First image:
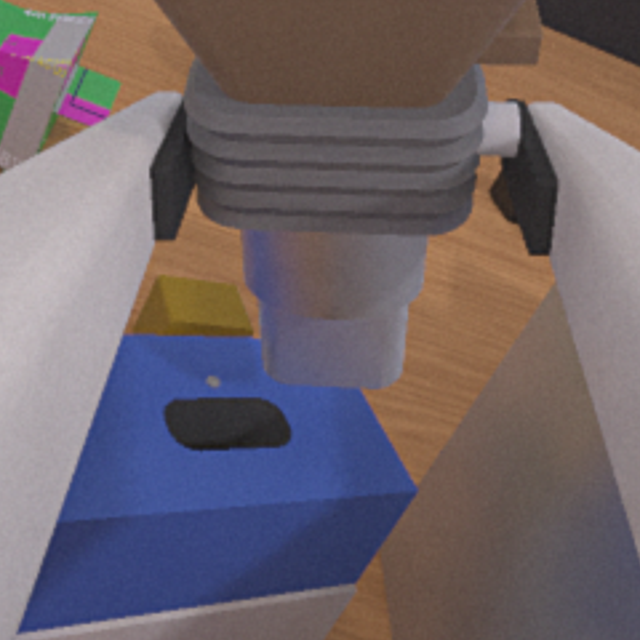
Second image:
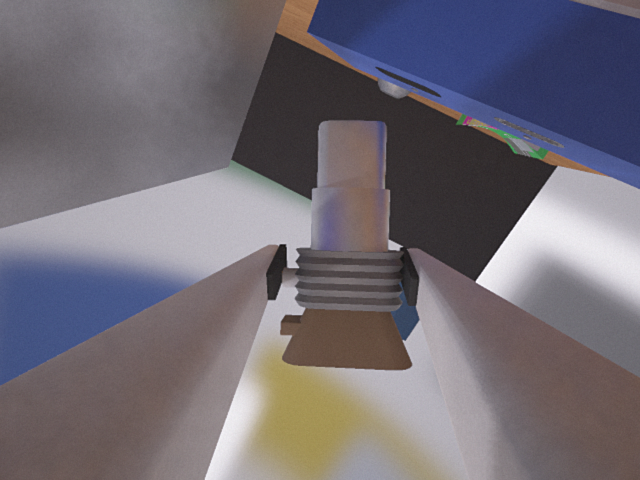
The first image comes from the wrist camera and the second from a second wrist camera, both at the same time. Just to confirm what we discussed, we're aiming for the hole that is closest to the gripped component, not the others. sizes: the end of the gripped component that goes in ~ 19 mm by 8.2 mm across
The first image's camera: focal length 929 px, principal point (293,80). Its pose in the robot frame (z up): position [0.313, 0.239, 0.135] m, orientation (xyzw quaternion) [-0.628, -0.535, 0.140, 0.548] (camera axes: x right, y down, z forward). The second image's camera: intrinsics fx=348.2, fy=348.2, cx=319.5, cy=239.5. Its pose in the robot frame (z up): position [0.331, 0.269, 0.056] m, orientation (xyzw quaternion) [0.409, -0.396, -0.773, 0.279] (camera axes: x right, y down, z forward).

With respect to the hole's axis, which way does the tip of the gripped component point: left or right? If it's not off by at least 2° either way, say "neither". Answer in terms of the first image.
Right
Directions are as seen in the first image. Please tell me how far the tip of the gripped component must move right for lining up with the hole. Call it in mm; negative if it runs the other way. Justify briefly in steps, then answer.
Tip at (332,361), hole at (229,422)
Gap along the axis ≈ 15.9 mm
Pushed straight in, it lands at (284,442)
Its miss has a component of 57.9 px right
Scale that way ≈ 7.17 px/mm
Offset = 57.9 / 7.17 = 8.1 mm
Answer: -8.1
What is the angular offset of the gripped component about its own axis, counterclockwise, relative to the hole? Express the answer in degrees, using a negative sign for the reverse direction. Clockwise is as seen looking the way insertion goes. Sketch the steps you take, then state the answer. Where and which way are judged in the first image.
Across its tip, its midline runs from (266,358) to (399,364)
Matched to the hole, that would run from (270,383) to (392,339)
So it's rolled about 26° clockwise
Answer: -26
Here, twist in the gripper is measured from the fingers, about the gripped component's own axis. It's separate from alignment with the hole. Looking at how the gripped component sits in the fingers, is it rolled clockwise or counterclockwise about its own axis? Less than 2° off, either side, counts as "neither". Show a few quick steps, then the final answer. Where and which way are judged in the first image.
Across its tip, its midline runs from (266,358) to (399,364)
Square in the fingers, that would run from (266,358) to (399,364)
So it's rolled about 0°
Answer: neither
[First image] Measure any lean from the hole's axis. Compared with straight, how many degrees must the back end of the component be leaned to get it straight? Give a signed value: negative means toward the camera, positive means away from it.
+26°
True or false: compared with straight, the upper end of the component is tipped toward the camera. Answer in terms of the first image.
True
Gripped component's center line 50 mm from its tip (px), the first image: (334,80)
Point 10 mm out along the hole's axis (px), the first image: (257,371)
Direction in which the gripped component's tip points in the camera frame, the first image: [0.02, 0.76, 0.65]
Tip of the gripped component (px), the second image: (352,124)
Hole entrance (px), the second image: (407,81)
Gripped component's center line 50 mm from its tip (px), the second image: (347,300)
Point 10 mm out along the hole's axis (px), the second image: (389,117)
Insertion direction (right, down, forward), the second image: [0.41, -0.84, -0.35]
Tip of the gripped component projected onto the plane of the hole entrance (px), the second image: (379,67)
